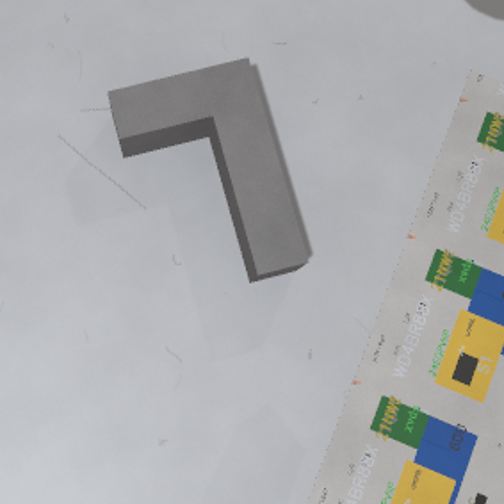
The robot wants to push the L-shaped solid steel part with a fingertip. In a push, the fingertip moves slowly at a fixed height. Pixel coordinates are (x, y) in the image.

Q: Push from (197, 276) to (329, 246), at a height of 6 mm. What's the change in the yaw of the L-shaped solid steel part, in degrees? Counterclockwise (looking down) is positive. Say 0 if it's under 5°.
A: 40
